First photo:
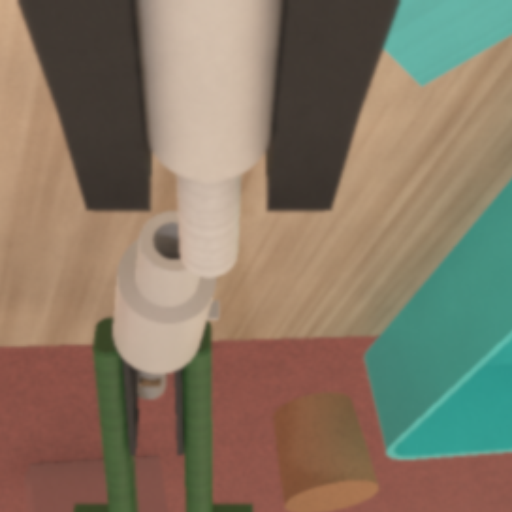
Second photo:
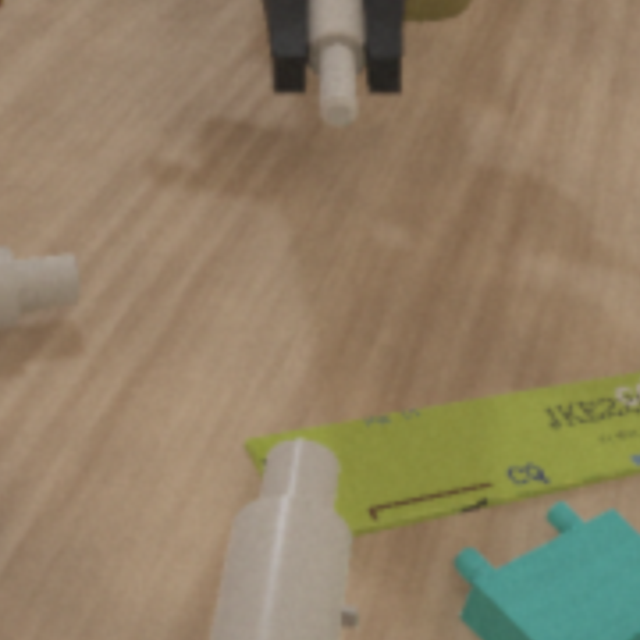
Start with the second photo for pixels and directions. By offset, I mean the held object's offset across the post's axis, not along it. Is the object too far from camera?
Yes
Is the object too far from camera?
Yes
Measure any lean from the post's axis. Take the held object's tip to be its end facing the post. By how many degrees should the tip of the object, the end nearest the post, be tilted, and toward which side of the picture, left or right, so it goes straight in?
7° to the left
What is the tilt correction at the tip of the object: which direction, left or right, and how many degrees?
Left, 7°
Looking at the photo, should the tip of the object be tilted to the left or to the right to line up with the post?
To the left.
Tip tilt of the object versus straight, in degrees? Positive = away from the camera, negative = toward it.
-4°
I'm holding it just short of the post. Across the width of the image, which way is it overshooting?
To the left.
